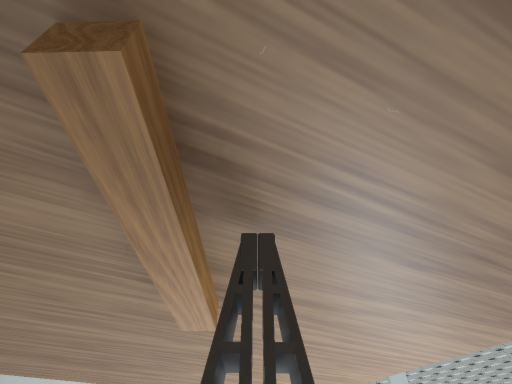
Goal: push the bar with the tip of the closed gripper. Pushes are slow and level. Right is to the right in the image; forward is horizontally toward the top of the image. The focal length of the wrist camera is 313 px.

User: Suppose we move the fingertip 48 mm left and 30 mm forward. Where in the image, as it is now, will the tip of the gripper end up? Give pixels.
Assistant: [111, 193]

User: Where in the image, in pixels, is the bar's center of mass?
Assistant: [169, 241]

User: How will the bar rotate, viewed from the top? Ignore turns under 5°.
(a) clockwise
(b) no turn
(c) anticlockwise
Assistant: c

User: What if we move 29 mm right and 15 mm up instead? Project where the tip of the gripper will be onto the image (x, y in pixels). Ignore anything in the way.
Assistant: [336, 279]

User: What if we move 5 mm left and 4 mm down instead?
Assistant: [245, 234]

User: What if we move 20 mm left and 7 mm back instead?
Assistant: [210, 253]

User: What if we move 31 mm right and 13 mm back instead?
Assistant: [330, 260]

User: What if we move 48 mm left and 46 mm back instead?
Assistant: [164, 293]
